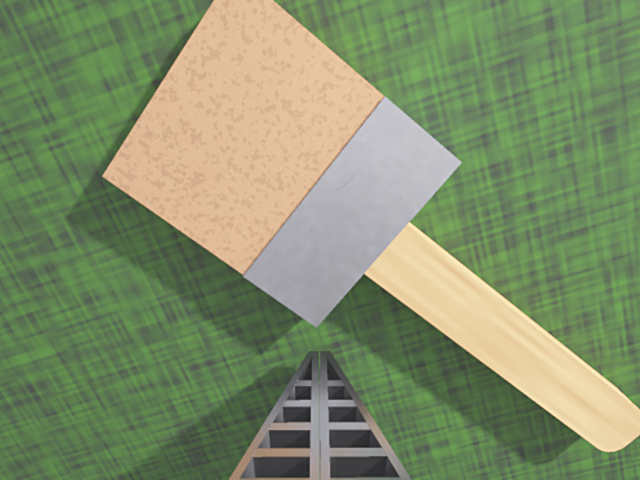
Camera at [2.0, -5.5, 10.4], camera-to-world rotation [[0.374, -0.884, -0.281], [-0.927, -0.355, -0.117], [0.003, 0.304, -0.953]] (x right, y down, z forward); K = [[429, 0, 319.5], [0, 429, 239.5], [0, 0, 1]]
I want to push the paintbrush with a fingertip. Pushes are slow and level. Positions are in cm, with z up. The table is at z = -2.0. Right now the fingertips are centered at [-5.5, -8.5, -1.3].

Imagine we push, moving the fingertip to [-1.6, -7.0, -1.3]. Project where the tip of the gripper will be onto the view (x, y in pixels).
[322, 247]

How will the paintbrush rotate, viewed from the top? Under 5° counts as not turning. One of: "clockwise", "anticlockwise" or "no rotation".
clockwise
